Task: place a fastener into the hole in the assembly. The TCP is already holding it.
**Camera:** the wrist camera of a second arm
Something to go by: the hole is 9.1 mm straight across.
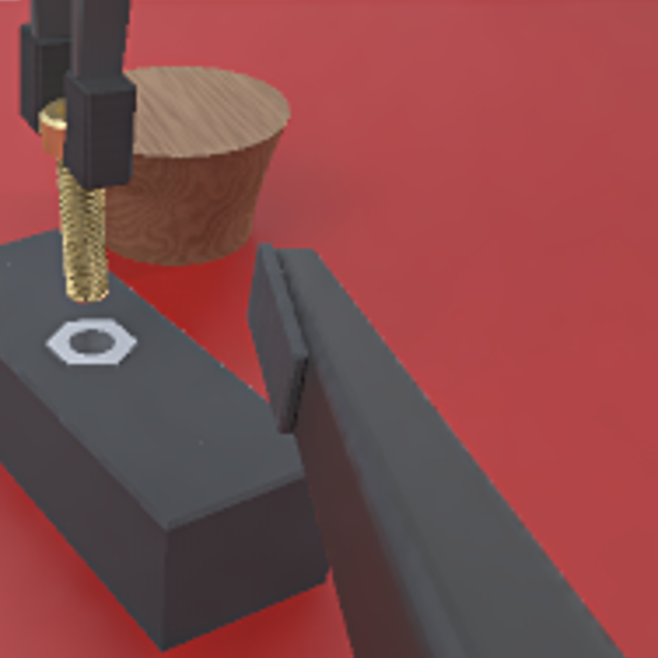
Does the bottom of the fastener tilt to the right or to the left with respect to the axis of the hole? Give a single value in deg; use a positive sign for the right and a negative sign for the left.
2.9
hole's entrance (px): (91, 342)
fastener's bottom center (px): (87, 292)
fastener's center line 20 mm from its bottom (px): (81, 198)
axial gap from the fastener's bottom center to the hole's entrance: 12 mm
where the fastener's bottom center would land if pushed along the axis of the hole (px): (87, 346)
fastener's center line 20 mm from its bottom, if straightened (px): (86, 197)
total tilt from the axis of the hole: 2.9°
